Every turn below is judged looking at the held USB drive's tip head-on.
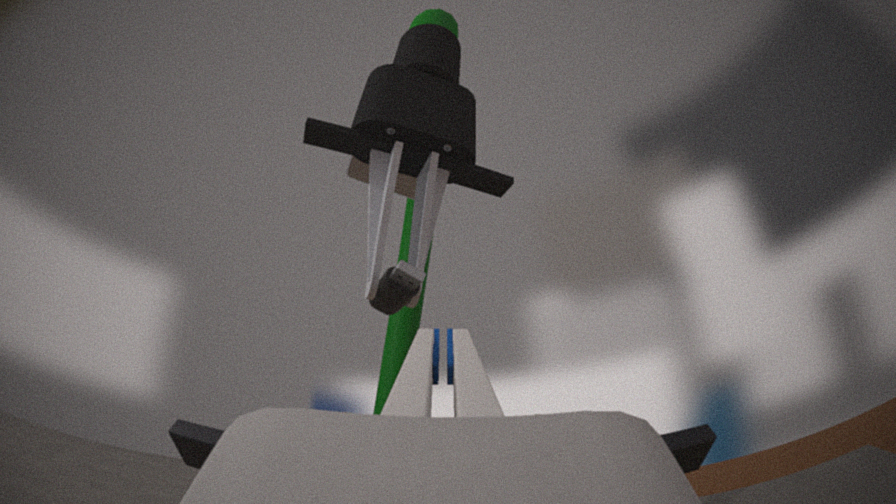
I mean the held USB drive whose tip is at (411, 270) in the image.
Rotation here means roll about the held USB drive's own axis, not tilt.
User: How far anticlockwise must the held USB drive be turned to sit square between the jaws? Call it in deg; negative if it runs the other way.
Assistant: 18
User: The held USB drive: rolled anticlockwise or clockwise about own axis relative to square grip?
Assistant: Clockwise
